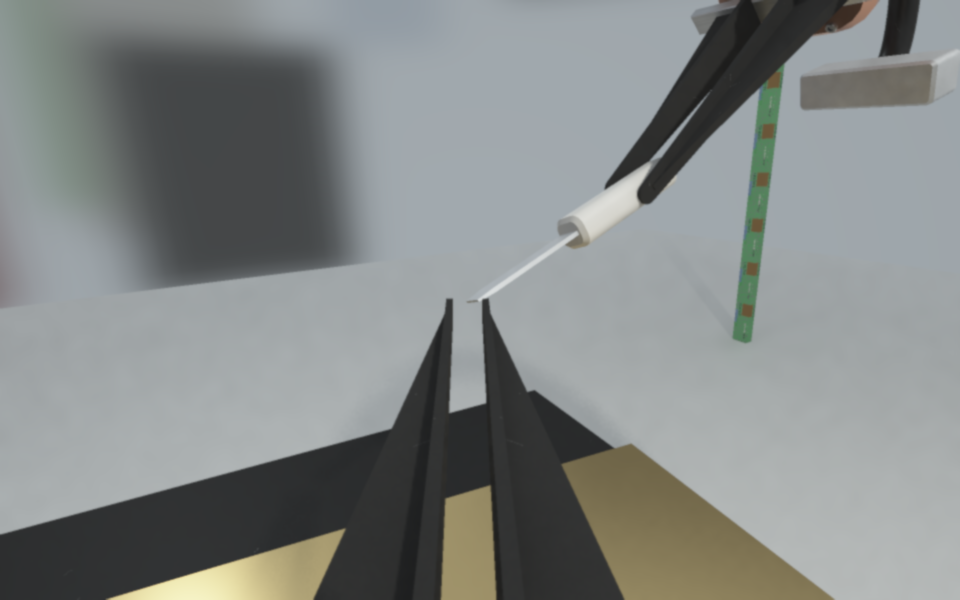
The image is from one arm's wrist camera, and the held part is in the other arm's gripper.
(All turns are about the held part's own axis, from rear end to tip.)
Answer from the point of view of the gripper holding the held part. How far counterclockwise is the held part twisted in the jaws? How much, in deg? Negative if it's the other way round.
-17
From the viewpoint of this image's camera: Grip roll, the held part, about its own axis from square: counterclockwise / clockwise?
Counterclockwise
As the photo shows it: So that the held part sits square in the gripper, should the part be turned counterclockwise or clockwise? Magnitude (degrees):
Clockwise, 17°
